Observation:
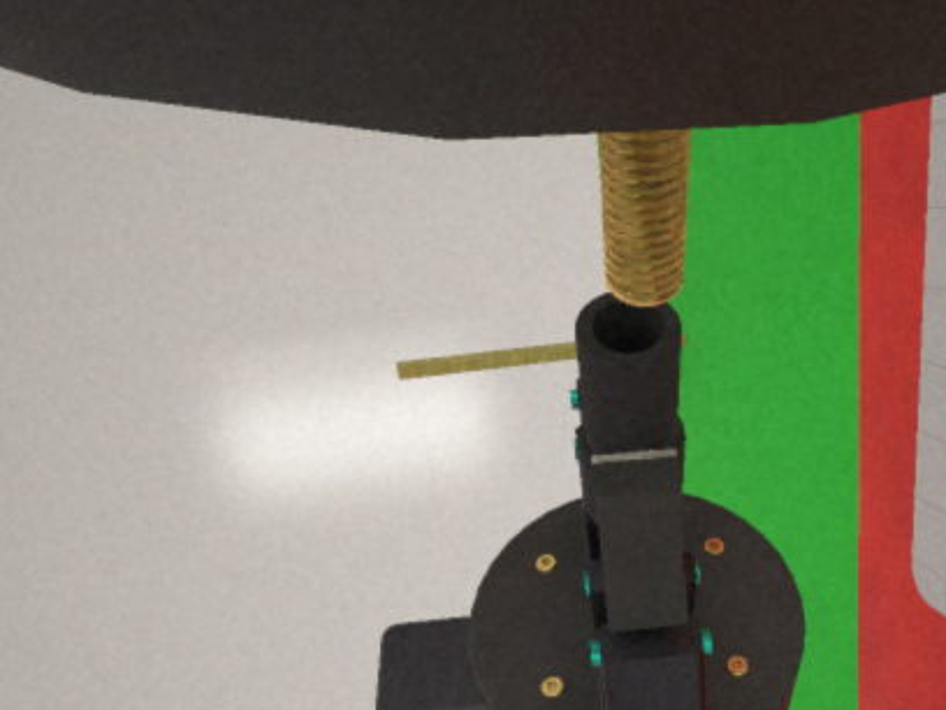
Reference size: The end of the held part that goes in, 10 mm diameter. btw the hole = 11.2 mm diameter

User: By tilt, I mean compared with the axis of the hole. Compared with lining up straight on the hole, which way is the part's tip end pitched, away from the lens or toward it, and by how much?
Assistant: Toward the lens, 2.6°
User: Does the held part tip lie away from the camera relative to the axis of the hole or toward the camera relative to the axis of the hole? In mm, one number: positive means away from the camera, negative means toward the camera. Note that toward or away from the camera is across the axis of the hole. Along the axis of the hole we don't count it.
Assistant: -12.8
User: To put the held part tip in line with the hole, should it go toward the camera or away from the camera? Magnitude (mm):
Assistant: 12.8 mm away
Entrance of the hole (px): [628, 325]
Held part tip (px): [644, 281]
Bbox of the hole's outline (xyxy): [591, 299, 664, 353]
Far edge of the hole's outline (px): [627, 299]
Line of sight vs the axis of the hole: 44.1°
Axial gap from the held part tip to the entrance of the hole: 21.0 mm
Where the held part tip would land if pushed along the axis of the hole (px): [645, 390]
